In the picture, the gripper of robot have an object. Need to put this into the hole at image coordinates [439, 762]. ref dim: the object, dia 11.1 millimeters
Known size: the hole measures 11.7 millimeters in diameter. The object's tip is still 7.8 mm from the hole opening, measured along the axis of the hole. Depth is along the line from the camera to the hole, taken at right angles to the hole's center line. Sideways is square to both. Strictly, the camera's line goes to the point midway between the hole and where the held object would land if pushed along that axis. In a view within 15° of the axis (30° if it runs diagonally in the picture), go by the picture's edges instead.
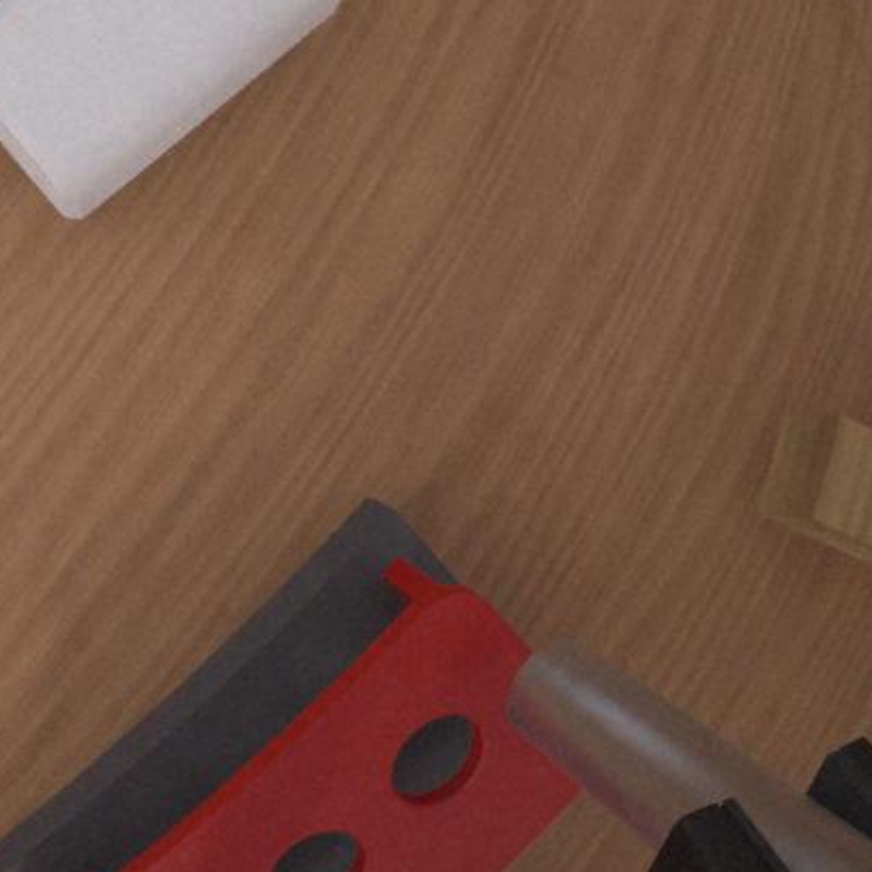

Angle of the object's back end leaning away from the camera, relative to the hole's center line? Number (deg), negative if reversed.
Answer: 3
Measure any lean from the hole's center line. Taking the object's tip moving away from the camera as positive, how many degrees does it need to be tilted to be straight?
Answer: 3°
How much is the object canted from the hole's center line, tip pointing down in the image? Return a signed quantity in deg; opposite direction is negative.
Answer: -1
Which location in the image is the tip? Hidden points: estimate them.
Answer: (545, 683)
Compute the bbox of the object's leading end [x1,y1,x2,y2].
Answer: [510, 644, 578, 720]
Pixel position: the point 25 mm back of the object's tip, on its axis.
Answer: (691, 796)
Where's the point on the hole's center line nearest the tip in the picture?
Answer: (471, 795)
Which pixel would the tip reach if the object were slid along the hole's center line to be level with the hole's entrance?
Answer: (509, 656)
